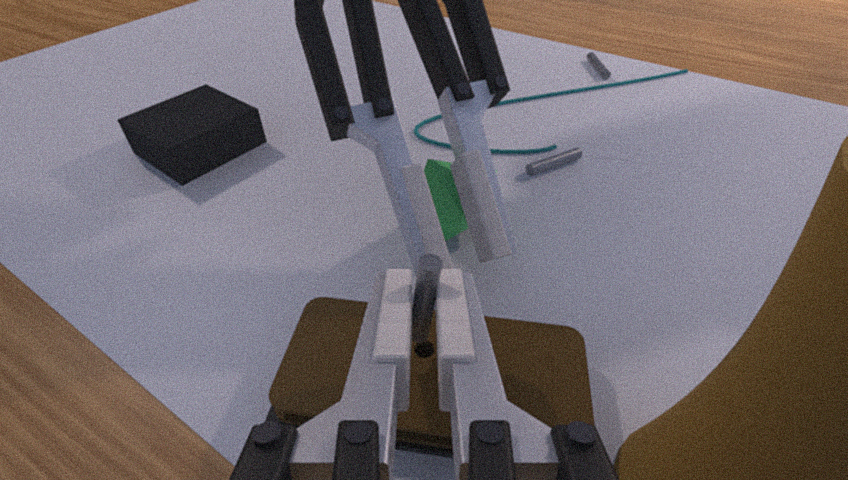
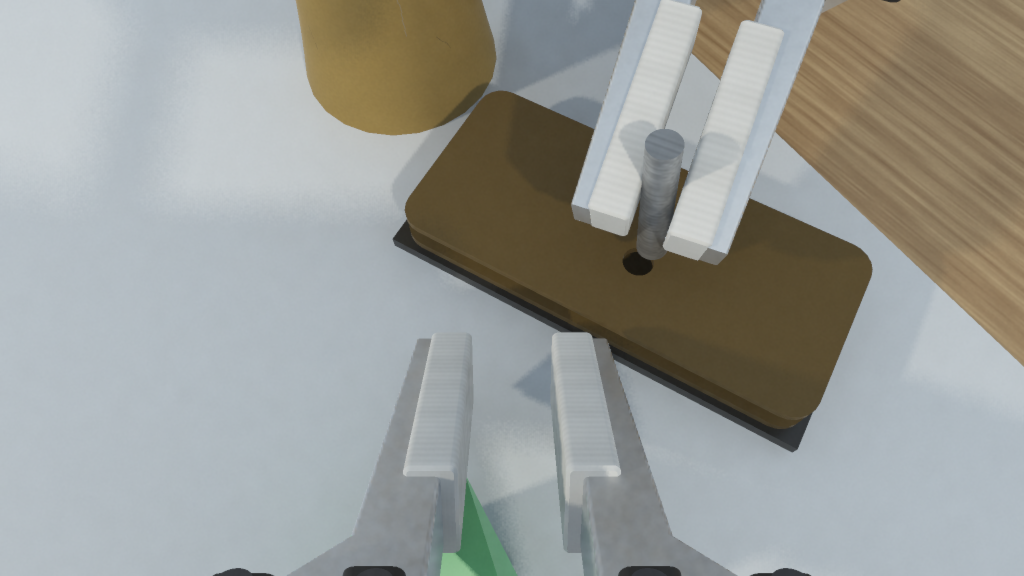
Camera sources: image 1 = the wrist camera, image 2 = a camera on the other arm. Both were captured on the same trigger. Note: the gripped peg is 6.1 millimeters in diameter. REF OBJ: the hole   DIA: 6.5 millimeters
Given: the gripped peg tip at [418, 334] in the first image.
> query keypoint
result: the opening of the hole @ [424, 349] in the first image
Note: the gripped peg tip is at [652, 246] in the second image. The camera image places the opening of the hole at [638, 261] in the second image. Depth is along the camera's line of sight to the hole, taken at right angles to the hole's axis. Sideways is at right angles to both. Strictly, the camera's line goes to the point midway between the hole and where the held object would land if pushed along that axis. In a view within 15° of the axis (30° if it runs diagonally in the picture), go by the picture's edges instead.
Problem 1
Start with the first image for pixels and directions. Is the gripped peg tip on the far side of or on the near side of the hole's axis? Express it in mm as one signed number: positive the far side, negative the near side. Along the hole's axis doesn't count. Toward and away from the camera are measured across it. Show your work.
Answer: The first image: tip at [418, 334], hole at [424, 349]
The second image: tip at [652, 246], hole at [638, 261]
Let g be the gap along the axis, d the offset away from the first image's camera, and s the offset to the right in the first image
s ≈ -1.7 mm
In the first image it looks 4.4 mm out along the axis: 0.55 g + 0.84 d + 0.01 s = 4.4
In the second image it looks 3.6 mm out along the axis: 0.48 g - 0.88 d + 0.02 s = 3.6
Solving: g = 7.8 mm, d = 0.1 mm
Answer: 0.1
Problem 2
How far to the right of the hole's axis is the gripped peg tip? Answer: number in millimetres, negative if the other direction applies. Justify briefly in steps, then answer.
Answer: Tip at [418, 334], hole at [424, 349]
Gap along the axis ≈ 7.9 mm
Pushed straight in, it lands at [418, 348]
Its miss has a component of 5.4 px left
Scale that way ≈ 3.18 px/mm
Offset = 5.4 / 3.18 = 1.7 mm
Answer: -1.7
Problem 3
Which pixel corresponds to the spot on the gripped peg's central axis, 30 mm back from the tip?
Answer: [429, 266]
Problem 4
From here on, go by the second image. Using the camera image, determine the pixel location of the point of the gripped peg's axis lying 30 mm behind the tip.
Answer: [663, 151]
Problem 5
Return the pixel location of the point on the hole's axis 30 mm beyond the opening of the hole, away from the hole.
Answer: [663, 180]
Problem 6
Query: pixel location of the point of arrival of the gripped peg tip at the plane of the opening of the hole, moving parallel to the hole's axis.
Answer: [646, 264]
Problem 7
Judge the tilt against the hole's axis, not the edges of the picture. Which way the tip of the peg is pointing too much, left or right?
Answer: It points too much to the right.
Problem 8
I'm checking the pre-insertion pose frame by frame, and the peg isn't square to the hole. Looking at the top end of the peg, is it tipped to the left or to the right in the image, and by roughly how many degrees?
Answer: To the left, about 6°
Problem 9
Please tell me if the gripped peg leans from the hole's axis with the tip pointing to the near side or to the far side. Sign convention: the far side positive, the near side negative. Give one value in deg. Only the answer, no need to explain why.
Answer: 0
